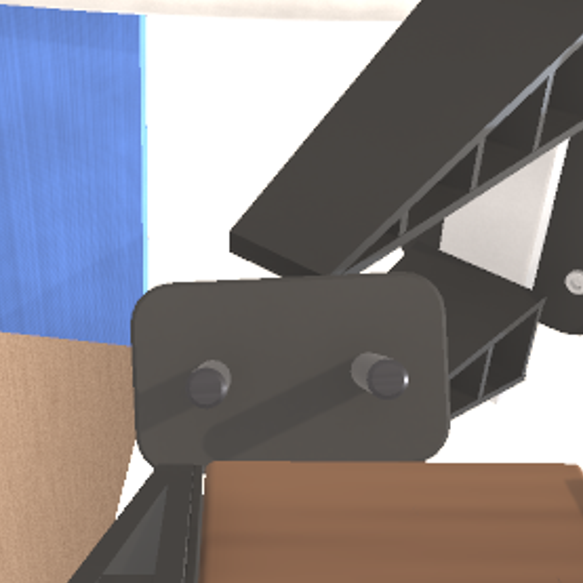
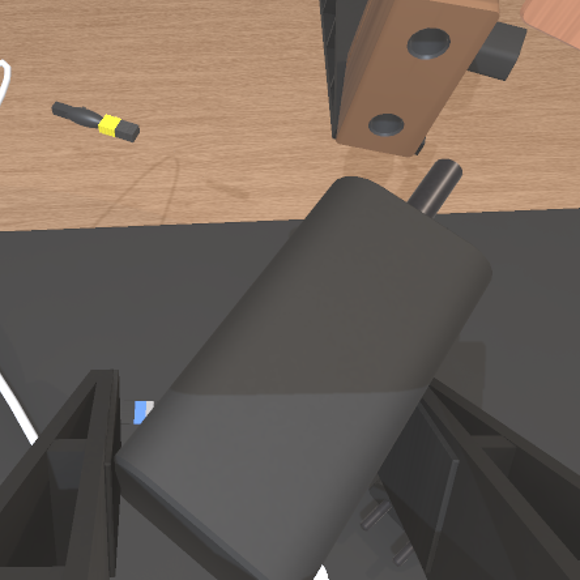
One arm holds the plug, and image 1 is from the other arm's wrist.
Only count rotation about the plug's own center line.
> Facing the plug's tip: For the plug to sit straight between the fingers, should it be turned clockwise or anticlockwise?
Clockwise
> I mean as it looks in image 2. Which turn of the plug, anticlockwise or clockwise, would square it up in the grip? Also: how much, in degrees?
Anticlockwise, 4.0°
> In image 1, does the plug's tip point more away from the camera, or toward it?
Toward
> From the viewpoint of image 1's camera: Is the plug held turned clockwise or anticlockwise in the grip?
Anticlockwise
